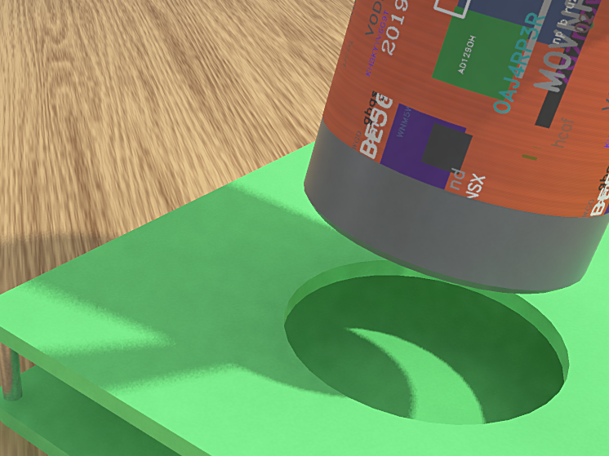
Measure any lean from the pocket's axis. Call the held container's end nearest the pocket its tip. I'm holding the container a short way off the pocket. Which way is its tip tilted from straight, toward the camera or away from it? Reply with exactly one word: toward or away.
toward
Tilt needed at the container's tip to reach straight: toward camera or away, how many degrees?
Away, 8°
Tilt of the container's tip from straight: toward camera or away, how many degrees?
Toward, 8°
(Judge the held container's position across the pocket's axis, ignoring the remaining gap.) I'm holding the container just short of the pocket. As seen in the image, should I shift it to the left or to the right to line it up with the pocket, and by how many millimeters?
To the right, 1.4 mm
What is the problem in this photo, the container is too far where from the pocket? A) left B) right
A
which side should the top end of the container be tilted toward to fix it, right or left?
left
